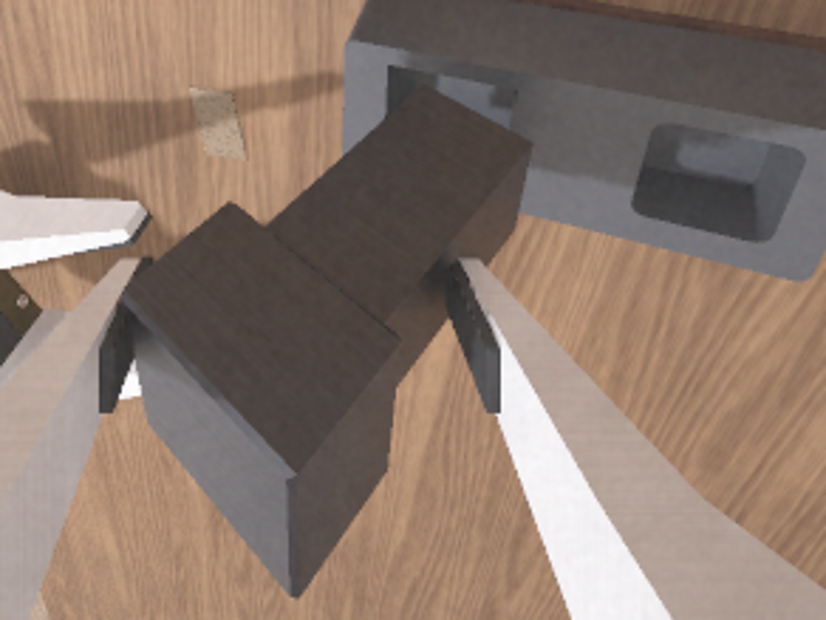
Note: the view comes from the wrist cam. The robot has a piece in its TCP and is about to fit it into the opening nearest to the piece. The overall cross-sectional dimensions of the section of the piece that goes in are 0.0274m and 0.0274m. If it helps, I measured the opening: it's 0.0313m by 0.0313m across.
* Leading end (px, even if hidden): (471, 153)
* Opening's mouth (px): (445, 125)
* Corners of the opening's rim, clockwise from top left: (387, 64), (517, 90), (502, 184), (383, 156)
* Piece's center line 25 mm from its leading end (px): (410, 220)
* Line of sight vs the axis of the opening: 43°
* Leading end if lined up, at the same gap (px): (438, 159)
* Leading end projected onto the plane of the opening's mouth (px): (477, 118)
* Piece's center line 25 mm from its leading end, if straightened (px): (456, 240)
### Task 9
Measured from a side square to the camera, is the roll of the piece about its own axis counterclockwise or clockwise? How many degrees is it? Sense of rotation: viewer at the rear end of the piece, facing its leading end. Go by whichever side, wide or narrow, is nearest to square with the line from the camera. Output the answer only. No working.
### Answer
22° counterclockwise
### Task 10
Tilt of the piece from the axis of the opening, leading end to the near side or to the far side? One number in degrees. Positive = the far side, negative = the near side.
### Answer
-2
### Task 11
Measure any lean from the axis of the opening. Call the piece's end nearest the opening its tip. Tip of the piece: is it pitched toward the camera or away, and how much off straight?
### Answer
Toward, 2°
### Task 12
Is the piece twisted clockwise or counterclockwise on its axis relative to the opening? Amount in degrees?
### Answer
1° clockwise
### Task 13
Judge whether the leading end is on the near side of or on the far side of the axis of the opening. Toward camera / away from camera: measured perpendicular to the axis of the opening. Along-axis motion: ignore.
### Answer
Near side
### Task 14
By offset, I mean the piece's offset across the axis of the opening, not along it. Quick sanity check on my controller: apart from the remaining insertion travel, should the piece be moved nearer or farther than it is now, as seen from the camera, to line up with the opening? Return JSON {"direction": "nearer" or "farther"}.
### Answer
{"direction": "farther"}
